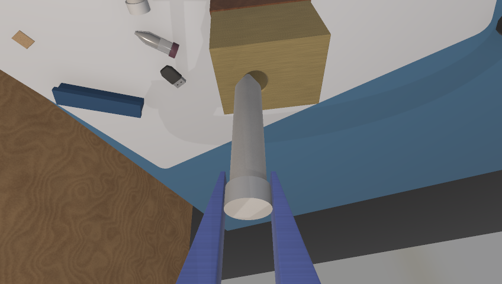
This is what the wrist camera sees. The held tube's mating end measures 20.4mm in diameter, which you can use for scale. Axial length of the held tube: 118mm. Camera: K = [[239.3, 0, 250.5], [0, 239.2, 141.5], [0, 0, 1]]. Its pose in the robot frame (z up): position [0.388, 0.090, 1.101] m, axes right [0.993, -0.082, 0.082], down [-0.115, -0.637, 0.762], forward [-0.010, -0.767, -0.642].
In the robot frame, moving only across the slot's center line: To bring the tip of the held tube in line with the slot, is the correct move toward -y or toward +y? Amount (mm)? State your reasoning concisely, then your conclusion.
Move to the right ≈ 5.6 mm, along [1.00, 0.04, 0.00]
Move away from the viewer ≈ 15.8 mm, along [0.04, -1.00, 0.00]
y: 5.6 × 0.04 + 15.8 × -1.0 = -15.6 mm
=> 15.6 mm -y

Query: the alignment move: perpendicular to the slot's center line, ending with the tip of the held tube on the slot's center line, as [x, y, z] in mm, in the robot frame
[6.2, -15.5, 0.0]

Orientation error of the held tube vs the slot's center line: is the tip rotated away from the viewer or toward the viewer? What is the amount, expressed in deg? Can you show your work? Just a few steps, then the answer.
If it were straight, the held tube would be seen about 35° from end-on
It's seen about 33° from end-on
Its back end leans 35 - 33 = 2° toward the viewer, so its tip points away from the viewer
=> 2° away

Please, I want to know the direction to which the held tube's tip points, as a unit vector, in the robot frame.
[0.07, -0.03, -1.00]

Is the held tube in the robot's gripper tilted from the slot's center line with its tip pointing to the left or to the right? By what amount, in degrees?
4° right

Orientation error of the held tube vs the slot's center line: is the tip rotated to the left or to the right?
Right

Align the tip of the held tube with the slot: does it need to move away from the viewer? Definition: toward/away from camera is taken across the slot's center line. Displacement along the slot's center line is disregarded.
Yes

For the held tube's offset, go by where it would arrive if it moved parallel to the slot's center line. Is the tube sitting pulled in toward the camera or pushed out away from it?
Pulled in toward the camera, 15.8 mm.

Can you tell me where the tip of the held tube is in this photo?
(248, 76)

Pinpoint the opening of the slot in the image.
(255, 82)

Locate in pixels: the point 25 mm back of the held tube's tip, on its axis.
(248, 95)

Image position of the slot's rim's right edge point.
(267, 80)

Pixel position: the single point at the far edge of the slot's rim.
(256, 92)

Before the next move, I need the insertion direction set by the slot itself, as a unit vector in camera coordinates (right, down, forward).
[-0.08, -0.76, 0.64]

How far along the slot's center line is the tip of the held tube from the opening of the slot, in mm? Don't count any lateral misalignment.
12.2 mm

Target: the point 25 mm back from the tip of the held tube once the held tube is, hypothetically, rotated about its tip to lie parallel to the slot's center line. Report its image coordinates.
(250, 95)
